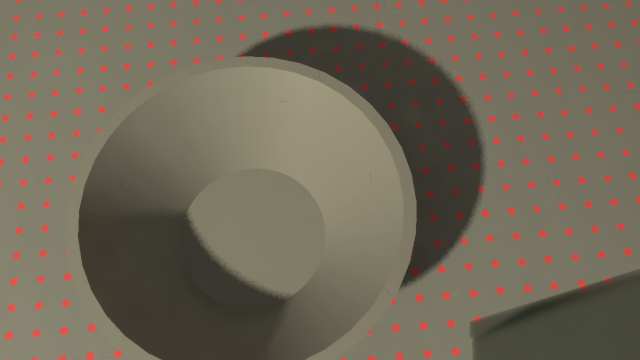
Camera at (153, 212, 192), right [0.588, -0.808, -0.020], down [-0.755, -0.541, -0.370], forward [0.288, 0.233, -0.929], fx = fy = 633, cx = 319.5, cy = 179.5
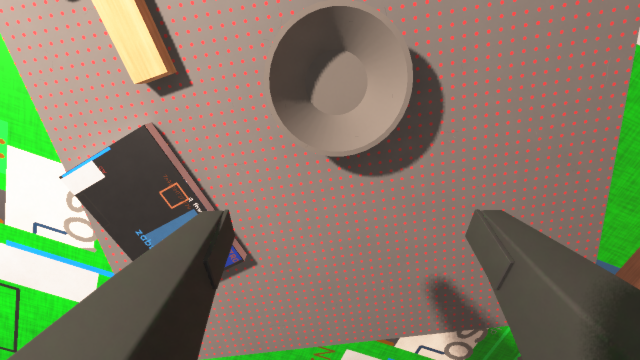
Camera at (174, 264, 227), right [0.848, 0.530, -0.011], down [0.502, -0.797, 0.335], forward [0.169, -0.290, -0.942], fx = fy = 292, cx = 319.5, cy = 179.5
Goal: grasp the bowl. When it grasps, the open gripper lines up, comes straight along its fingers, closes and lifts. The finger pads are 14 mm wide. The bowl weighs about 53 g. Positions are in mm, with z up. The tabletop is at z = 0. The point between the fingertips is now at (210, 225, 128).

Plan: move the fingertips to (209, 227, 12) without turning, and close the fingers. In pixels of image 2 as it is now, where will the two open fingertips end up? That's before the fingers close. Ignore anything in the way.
(277, 147) and (397, 146)

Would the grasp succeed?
No
